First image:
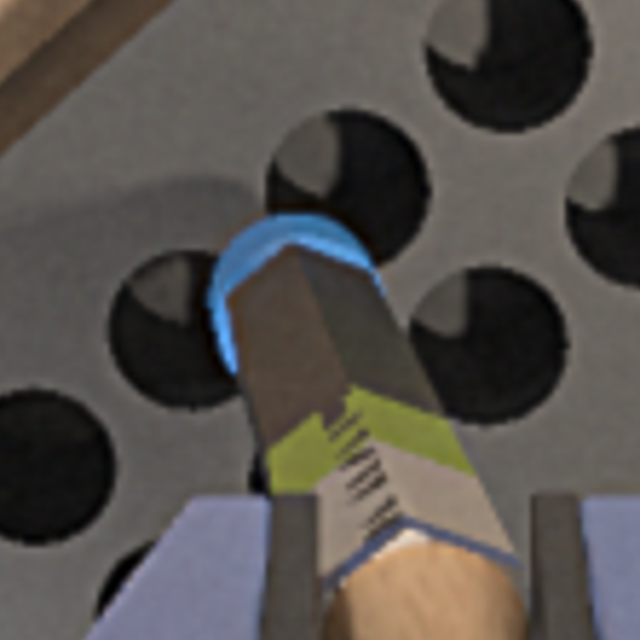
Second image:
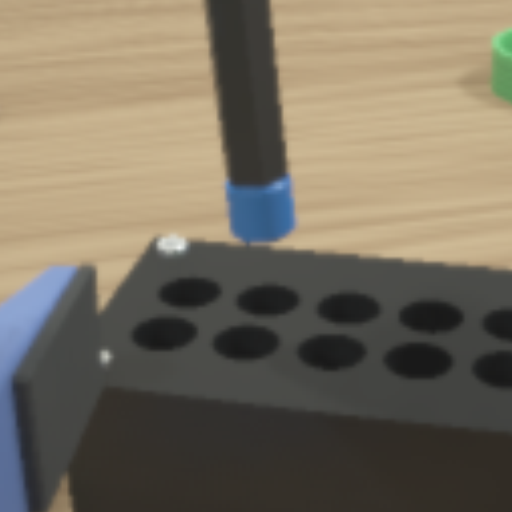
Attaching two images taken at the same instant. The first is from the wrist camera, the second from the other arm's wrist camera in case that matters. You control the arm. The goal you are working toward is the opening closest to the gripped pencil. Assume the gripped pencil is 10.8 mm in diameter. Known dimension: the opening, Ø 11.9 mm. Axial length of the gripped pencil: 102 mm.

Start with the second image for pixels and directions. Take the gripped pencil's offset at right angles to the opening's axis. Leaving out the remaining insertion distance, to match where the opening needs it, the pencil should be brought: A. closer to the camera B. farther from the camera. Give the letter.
B
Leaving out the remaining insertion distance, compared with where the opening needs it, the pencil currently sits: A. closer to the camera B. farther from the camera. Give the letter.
A
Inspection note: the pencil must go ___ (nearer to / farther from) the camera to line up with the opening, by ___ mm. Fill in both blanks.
Farther from, 2.6 mm
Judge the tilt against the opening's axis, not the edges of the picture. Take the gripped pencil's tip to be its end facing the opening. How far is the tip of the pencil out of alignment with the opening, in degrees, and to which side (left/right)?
5 degrees, right
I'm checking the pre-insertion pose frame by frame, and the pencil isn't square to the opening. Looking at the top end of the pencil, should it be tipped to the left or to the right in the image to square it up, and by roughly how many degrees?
To the right, about 5°
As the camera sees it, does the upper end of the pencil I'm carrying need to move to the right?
Yes
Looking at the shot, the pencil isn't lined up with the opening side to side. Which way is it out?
Right
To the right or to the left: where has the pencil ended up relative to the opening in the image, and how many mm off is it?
To the right, 3.7 mm
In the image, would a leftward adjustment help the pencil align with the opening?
Yes
